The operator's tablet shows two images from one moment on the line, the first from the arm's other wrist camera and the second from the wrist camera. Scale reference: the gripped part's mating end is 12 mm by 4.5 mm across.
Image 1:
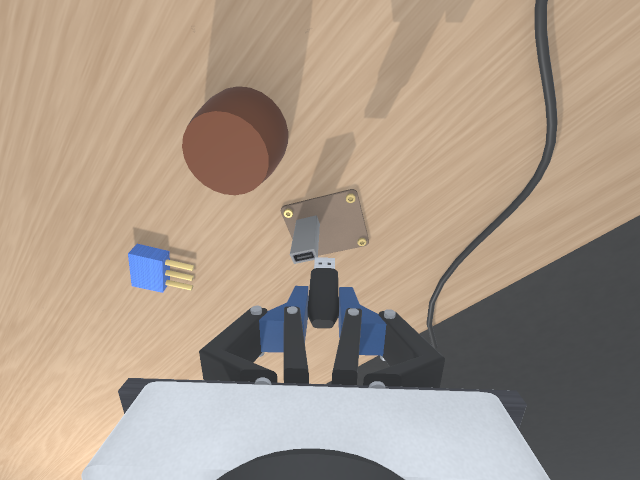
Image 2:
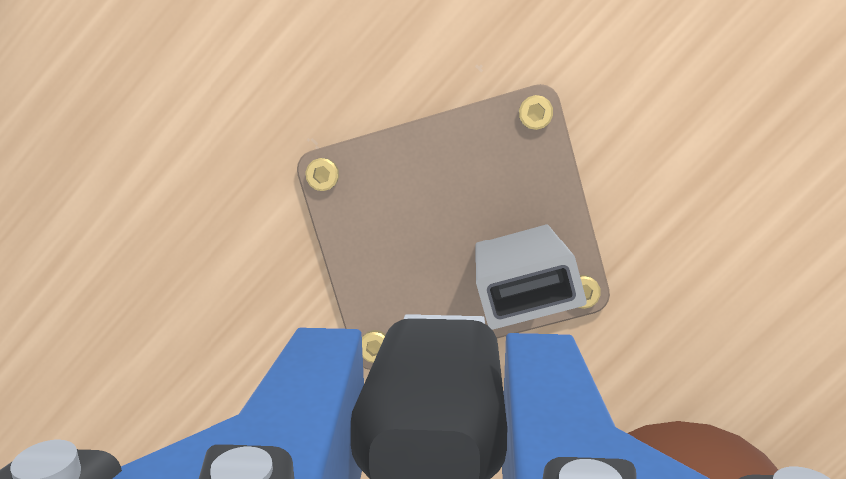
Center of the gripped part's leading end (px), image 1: (324, 260)
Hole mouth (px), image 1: (303, 256)
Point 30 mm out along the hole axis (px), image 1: (299, 291)
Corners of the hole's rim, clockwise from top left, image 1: (293, 255), (311, 251), (314, 257), (295, 261)
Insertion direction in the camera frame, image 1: [0.03, -0.57, 0.82]
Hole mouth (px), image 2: (530, 292)
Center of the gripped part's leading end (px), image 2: (444, 329)
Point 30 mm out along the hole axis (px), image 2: (549, 345)
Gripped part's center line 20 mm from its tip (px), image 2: (438, 371)
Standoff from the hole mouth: 8.2 mm
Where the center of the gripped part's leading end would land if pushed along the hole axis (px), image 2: (446, 316)
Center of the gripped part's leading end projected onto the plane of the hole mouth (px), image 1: (325, 251)

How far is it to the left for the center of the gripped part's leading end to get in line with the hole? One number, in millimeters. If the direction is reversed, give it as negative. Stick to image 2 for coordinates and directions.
-13.5

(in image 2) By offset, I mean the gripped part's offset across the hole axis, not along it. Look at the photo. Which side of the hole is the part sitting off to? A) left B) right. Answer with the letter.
A

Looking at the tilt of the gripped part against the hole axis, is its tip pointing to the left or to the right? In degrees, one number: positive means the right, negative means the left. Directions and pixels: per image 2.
0

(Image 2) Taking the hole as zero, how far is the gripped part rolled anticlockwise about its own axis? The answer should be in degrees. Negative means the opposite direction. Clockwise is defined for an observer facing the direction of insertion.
-17

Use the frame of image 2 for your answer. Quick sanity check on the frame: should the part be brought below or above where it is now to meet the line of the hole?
Above

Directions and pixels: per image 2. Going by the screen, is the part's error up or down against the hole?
The error is down on the screen.
